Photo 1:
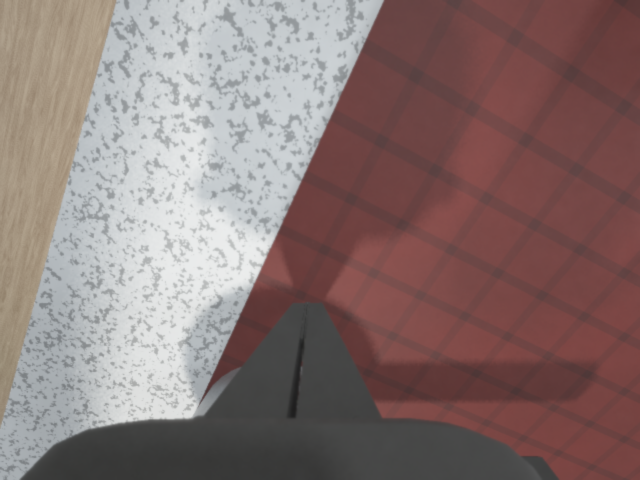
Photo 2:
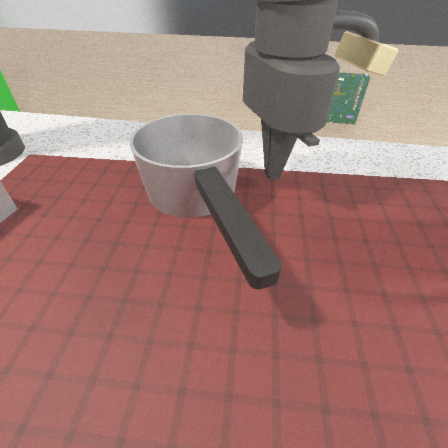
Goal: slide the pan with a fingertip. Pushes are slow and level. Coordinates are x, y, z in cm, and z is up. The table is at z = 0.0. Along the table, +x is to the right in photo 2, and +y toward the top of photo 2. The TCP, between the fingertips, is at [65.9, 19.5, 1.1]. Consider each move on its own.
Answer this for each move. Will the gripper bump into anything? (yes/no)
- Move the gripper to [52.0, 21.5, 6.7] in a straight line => yes
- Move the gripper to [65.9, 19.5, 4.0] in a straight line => no
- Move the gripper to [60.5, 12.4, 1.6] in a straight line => yes
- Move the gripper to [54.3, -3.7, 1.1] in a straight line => yes
